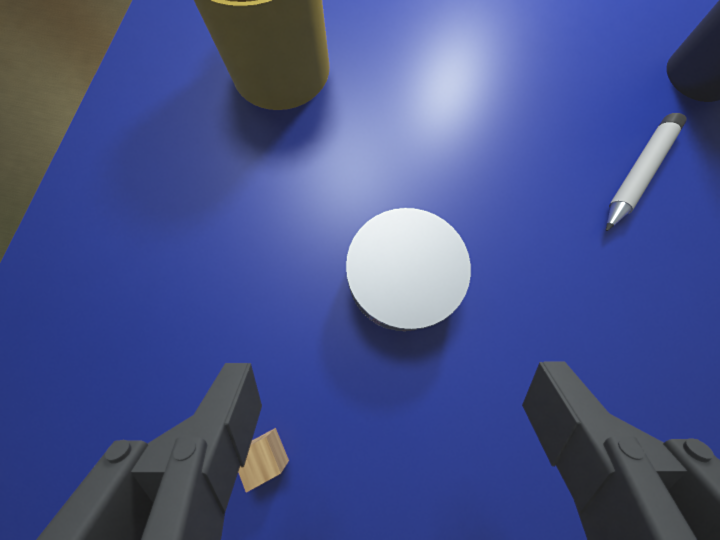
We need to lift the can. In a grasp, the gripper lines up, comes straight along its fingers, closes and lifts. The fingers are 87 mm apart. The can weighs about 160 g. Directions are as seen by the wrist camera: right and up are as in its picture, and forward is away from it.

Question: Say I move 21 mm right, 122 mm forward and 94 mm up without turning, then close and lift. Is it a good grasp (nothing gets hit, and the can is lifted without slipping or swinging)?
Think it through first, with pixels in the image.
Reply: Open fingertips: [343, 188] and [467, 187]
Their height above the table: 42 mm
Way in: clear.
Between the pads: nothing. They close 4 mm to the side of it.
Answer: No.

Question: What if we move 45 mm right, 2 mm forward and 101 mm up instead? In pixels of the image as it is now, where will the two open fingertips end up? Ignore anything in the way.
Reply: [396, 73] and [665, 71]

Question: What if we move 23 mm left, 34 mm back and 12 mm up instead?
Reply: [97, 384] and [503, 383]

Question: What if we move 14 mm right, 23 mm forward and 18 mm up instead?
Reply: [311, 317] and [533, 316]

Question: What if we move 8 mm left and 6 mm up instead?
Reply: [231, 366] and [504, 365]

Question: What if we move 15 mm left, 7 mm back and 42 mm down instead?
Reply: [200, 531] and [492, 531]

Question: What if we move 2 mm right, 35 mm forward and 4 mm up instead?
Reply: [288, 345] and [491, 344]

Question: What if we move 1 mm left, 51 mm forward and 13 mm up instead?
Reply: [289, 319] and [470, 318]

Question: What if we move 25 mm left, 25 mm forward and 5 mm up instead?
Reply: [213, 350] and [432, 349]
